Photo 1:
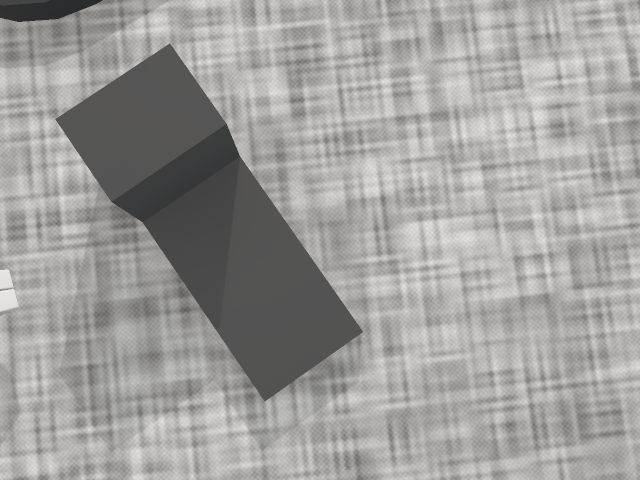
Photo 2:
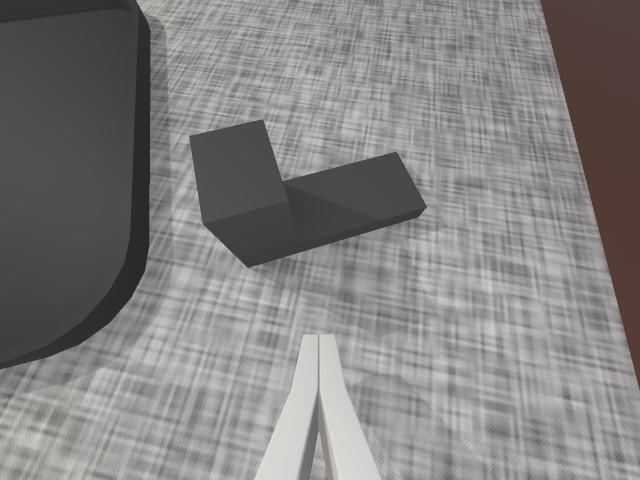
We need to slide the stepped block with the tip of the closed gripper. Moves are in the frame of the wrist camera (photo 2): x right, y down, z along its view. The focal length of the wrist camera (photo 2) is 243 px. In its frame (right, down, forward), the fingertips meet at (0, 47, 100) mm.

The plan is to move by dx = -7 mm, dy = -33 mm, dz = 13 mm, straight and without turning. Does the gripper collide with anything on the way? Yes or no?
No

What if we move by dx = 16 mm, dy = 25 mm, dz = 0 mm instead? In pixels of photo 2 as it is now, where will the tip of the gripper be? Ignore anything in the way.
(357, 412)
